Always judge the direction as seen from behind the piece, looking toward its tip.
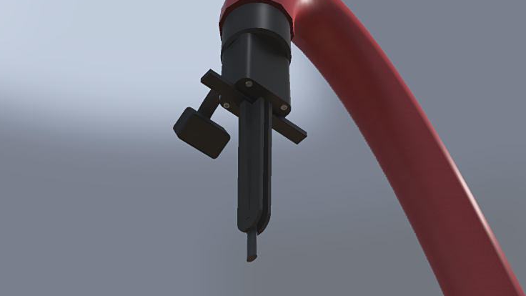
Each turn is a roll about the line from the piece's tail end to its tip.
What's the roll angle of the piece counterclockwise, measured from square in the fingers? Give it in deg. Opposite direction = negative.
-3

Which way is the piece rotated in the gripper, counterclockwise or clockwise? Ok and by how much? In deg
Clockwise, 3°
